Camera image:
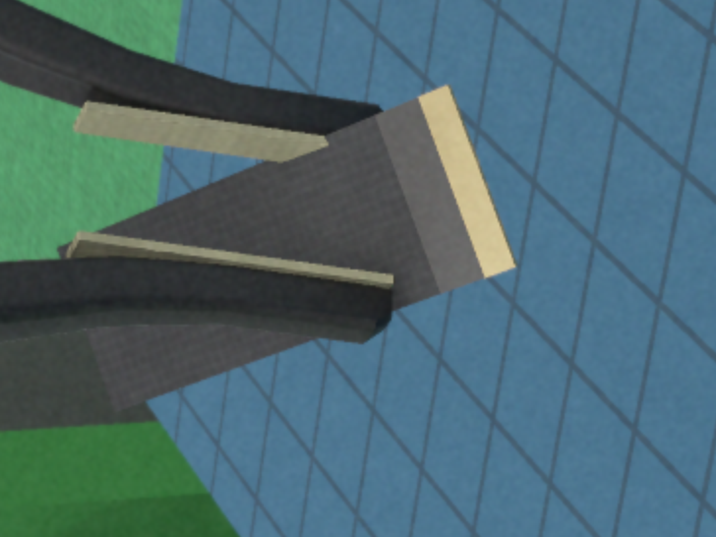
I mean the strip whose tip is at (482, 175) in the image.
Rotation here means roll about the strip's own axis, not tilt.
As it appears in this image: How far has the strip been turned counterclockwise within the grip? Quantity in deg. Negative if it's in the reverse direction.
30
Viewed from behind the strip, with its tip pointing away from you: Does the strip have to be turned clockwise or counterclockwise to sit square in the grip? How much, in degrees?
Counterclockwise, 30°
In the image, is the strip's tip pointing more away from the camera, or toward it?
Toward
